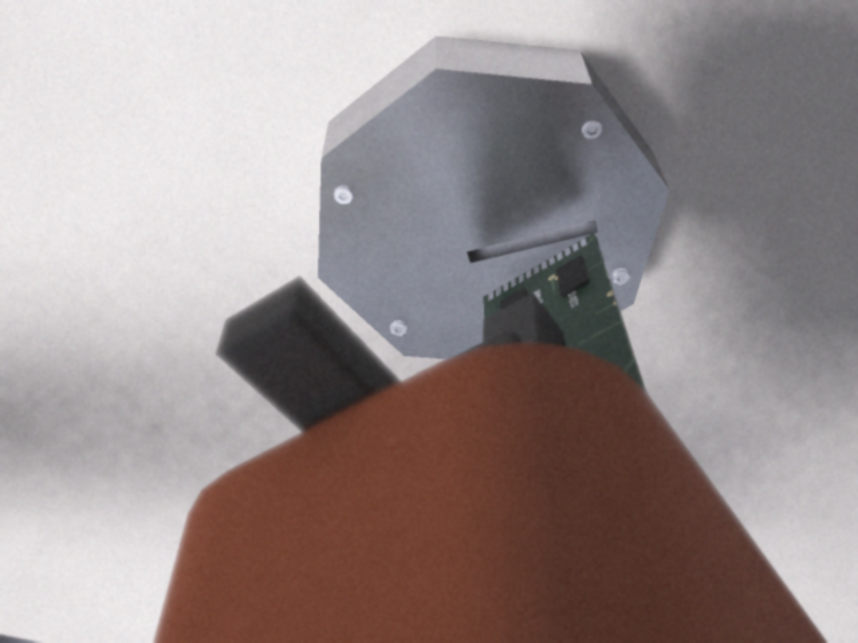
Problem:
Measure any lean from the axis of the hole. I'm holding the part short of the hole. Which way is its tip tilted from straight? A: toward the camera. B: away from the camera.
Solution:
B
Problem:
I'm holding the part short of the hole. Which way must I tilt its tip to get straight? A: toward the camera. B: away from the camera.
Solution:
A
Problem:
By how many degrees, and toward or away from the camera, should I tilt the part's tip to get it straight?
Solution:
12.0 degrees, toward the camera.
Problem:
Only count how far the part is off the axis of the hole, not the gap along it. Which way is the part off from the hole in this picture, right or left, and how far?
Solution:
Right, 0.8 mm
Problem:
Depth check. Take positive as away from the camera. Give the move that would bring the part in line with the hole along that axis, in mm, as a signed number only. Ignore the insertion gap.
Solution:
-0.7
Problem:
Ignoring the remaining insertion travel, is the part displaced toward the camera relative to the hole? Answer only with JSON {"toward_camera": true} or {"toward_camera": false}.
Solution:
{"toward_camera": false}
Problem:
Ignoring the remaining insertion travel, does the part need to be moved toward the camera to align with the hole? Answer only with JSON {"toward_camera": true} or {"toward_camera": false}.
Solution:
{"toward_camera": true}
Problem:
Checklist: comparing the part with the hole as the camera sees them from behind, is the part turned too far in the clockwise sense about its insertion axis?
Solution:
No
